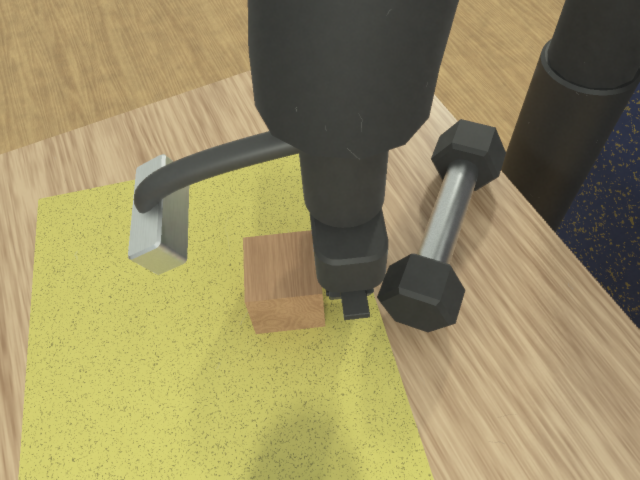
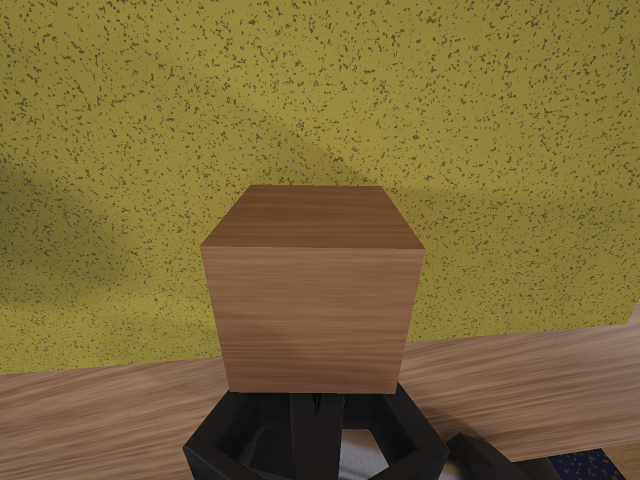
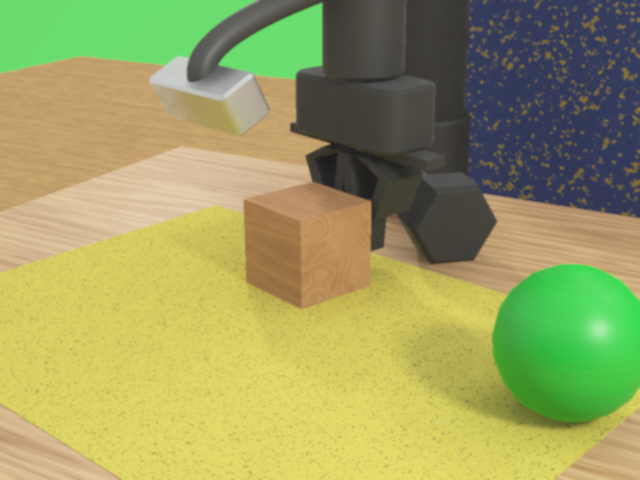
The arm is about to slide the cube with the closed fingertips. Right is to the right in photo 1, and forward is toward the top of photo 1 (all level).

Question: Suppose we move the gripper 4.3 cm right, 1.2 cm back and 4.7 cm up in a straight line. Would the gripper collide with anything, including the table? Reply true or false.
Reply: true
